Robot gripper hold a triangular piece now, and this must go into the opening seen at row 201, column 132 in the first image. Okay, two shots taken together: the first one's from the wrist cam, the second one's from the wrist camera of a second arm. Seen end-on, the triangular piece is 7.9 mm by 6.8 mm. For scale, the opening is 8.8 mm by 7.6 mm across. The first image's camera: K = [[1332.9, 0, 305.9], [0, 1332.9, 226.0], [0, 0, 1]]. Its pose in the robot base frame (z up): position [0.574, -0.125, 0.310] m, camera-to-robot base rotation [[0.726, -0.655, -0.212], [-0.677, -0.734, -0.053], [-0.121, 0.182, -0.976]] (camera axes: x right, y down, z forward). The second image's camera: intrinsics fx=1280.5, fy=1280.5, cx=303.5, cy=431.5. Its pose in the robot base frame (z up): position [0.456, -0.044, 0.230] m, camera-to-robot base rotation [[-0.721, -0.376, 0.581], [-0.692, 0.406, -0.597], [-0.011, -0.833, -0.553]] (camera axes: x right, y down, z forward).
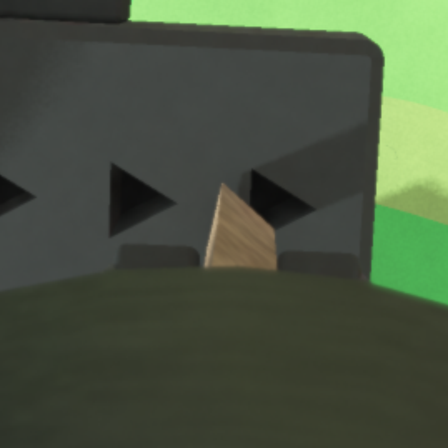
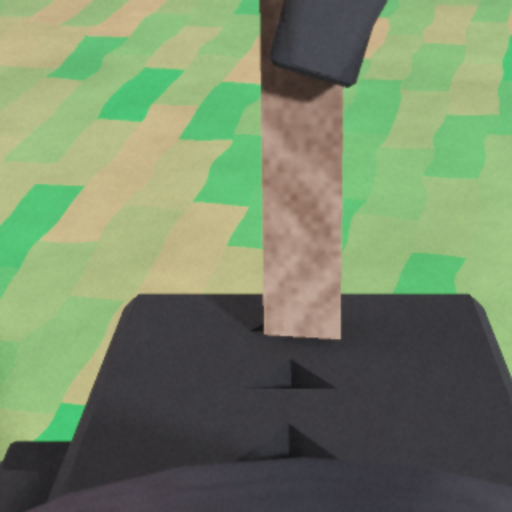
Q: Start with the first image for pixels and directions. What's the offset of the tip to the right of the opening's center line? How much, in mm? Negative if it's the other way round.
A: 11.4
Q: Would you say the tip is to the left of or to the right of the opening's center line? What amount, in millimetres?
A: Right, 11.4 mm
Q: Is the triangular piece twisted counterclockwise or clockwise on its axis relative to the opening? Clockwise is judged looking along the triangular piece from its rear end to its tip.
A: Clockwise
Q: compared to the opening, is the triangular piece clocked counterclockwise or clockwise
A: clockwise
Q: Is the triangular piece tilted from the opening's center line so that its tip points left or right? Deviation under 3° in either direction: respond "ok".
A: ok
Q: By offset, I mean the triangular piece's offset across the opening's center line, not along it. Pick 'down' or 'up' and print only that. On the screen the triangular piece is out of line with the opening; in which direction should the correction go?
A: up
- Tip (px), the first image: (234, 220)
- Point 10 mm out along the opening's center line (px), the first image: (124, 219)
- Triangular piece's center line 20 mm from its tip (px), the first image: (231, 261)
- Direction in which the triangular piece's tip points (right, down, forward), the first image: [-0.04, -0.20, 0.98]
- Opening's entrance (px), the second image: (290, 378)
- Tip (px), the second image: (305, 329)
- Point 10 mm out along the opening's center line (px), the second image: (289, 277)
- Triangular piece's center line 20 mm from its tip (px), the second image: (306, 133)
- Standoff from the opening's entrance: 0.8 mm
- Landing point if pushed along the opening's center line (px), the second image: (305, 336)
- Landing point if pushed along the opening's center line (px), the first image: (234, 219)
